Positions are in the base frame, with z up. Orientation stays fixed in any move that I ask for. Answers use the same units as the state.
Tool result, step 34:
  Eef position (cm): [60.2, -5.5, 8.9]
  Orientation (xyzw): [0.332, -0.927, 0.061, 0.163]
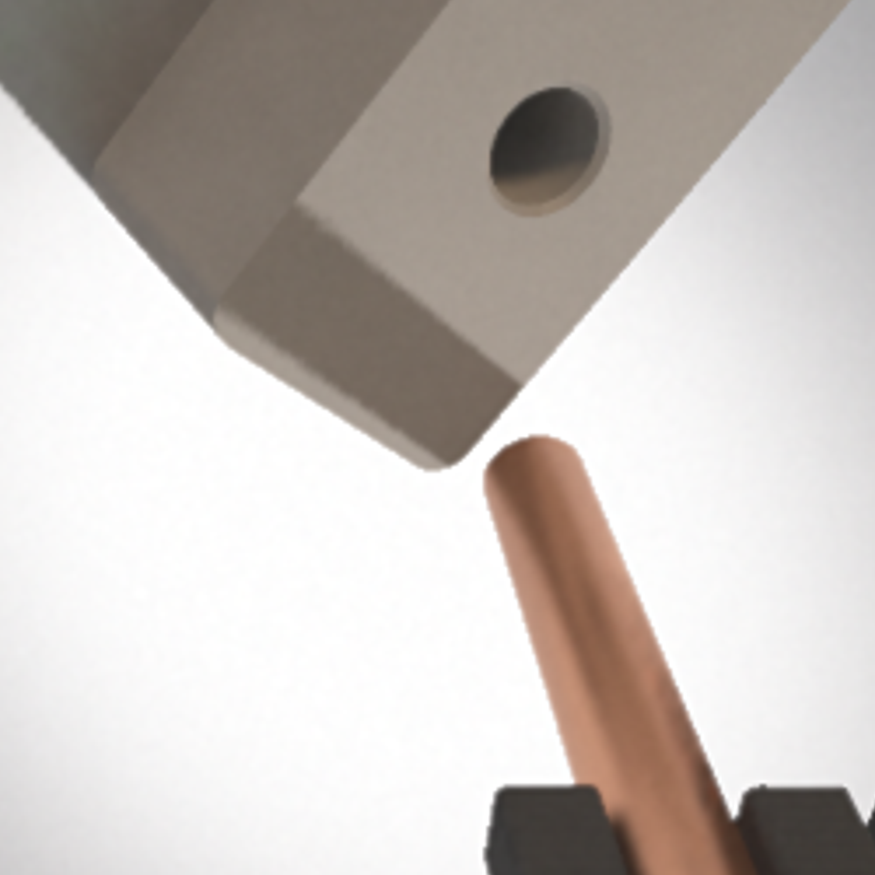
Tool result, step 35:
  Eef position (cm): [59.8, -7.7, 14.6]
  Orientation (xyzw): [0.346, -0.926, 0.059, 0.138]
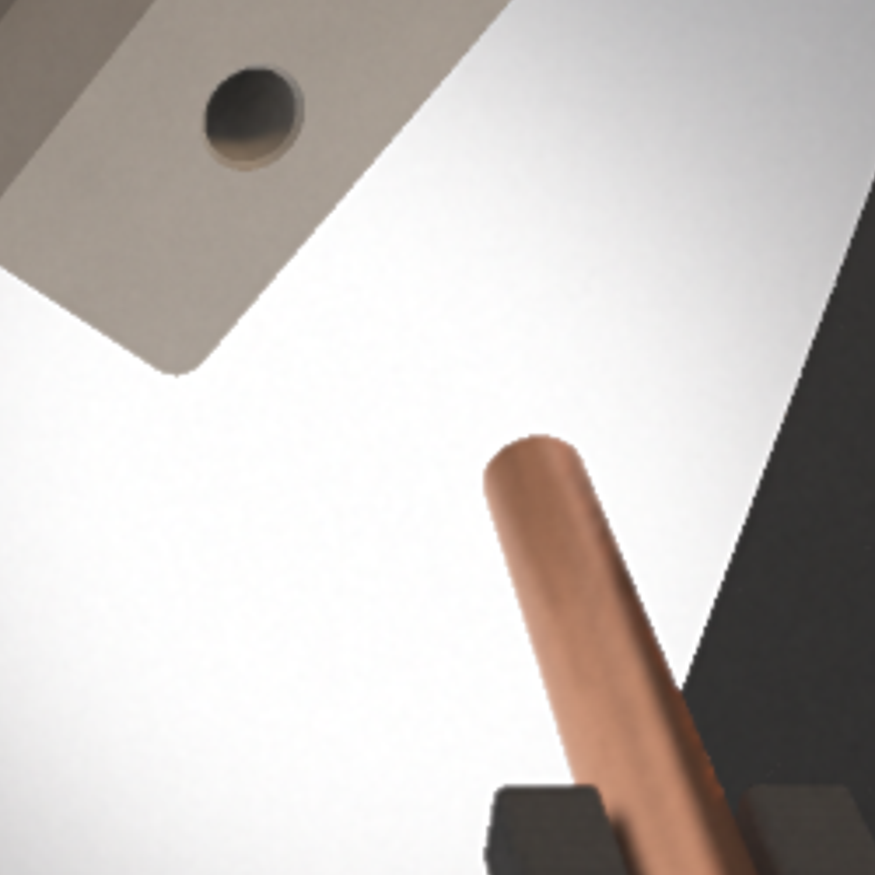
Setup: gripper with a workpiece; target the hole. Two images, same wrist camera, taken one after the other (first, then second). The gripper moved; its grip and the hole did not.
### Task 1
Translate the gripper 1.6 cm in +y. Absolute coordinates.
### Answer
[59.8, -6.1, 14.6]
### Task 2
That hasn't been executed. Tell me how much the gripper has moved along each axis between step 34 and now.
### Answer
[-0.4, -2.2, 5.7]
